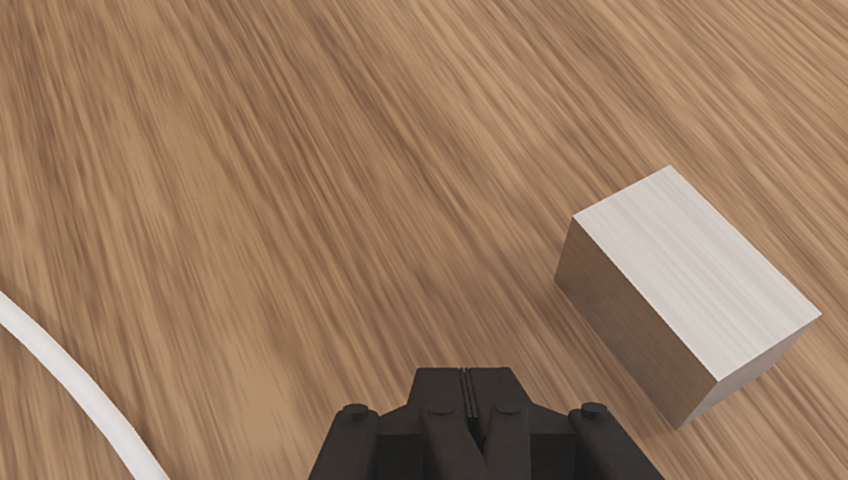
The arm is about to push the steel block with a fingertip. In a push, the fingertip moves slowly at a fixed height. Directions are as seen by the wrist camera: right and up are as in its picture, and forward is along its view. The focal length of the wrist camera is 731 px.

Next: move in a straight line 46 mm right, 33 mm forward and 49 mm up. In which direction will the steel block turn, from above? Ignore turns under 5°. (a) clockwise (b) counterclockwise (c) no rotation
a
